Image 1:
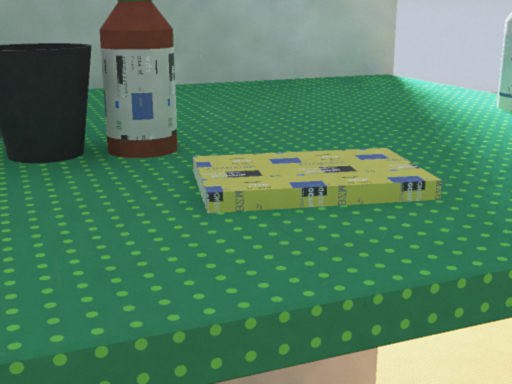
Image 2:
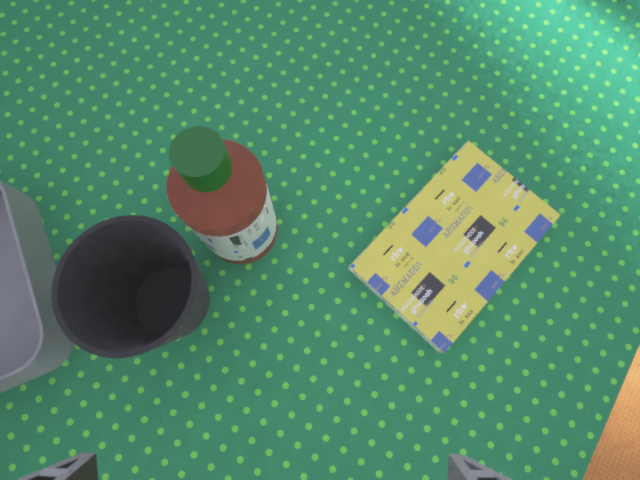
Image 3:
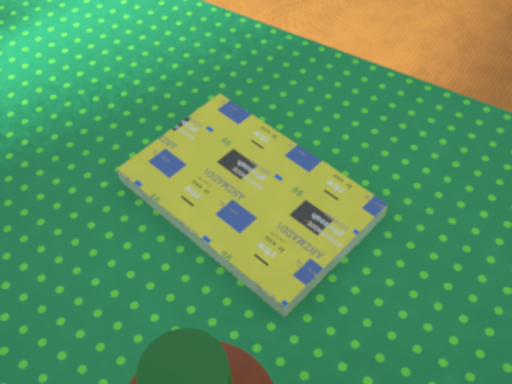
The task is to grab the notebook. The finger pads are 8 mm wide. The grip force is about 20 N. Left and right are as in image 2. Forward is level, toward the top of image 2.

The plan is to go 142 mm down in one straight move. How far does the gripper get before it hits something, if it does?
All the way
